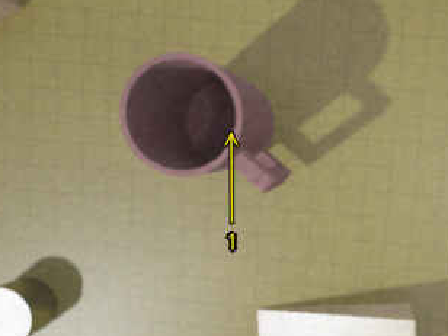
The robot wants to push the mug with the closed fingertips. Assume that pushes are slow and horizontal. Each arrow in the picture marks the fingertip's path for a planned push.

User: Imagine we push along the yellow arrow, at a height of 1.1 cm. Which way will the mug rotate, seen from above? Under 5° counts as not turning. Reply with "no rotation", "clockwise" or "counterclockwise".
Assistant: no rotation

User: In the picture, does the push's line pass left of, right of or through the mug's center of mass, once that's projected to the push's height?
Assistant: Through it

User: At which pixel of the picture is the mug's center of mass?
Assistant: (218, 126)

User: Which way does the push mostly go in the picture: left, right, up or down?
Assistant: up

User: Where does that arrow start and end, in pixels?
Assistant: From (231, 222) to (231, 133)
